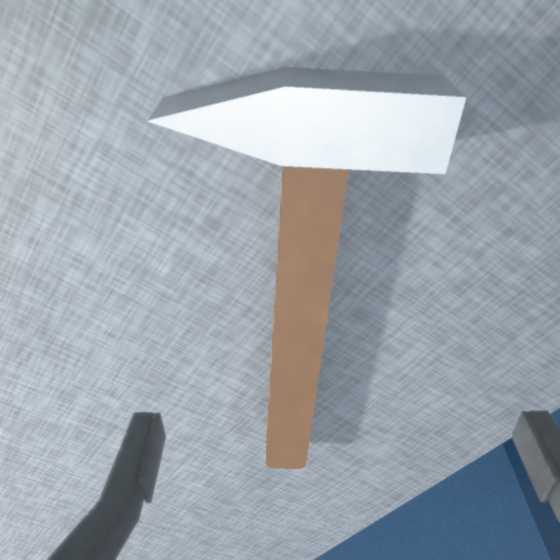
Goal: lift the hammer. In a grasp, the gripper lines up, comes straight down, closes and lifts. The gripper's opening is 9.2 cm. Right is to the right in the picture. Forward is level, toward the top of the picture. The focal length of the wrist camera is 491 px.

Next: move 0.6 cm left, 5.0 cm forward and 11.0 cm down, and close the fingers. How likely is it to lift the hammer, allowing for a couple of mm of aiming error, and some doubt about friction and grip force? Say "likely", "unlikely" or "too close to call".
unlikely

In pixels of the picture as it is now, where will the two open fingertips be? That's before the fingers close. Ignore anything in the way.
(184, 102) and (425, 100)

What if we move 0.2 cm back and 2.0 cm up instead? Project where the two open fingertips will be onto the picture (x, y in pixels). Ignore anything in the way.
(147, 500) and (547, 499)

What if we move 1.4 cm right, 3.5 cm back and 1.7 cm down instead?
(229, 447) and (507, 446)

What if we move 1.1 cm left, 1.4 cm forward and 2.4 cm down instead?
(133, 323) and (458, 321)

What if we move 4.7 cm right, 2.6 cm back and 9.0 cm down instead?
(317, 293) and (527, 291)

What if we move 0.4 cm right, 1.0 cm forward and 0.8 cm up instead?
(167, 427) and (557, 425)

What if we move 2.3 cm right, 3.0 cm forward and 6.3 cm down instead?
(256, 209) and (537, 207)

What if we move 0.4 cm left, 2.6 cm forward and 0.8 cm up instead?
(121, 380) and (546, 378)

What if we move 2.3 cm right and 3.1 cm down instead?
(257, 341) and (551, 339)
